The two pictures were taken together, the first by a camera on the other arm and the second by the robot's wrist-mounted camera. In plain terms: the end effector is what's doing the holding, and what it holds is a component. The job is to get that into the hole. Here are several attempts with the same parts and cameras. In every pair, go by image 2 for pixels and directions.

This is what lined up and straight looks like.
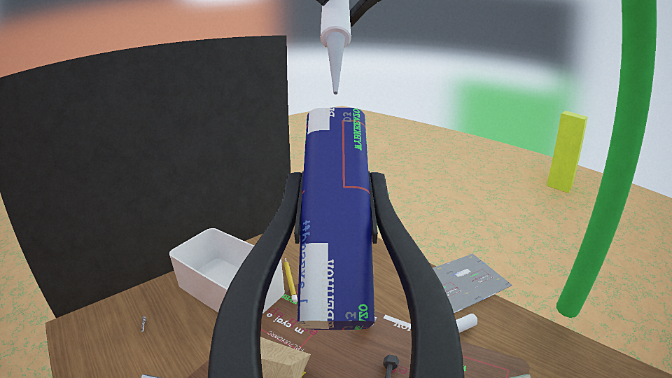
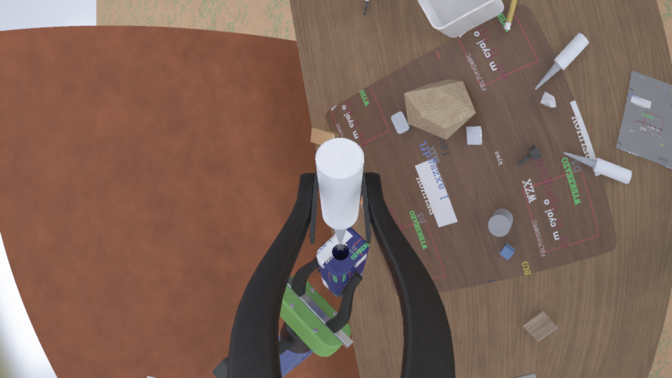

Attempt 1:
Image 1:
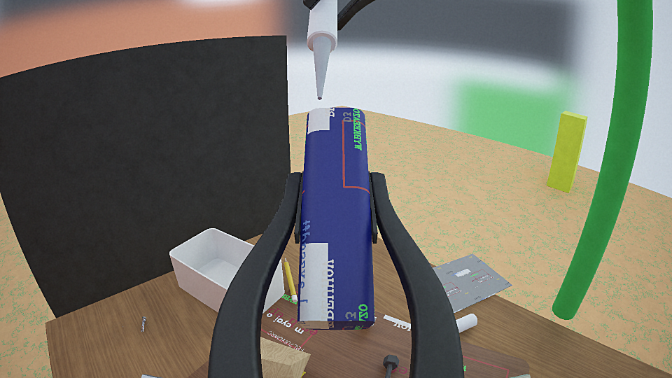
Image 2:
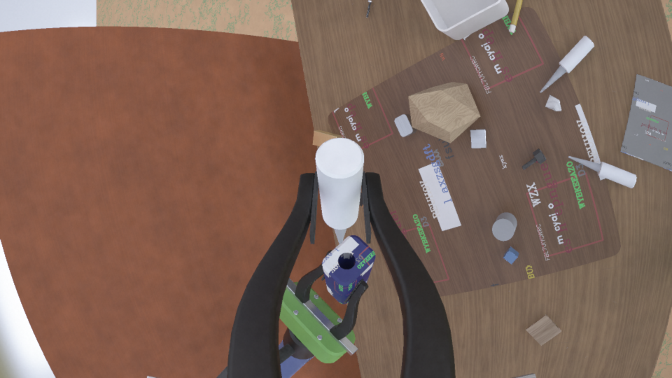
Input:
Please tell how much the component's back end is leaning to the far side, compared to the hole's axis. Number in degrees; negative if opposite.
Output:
0.0
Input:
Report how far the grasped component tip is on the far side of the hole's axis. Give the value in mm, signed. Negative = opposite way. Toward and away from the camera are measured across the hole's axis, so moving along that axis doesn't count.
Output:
7.0
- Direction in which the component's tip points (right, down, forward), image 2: [0.01, 0.46, 0.89]
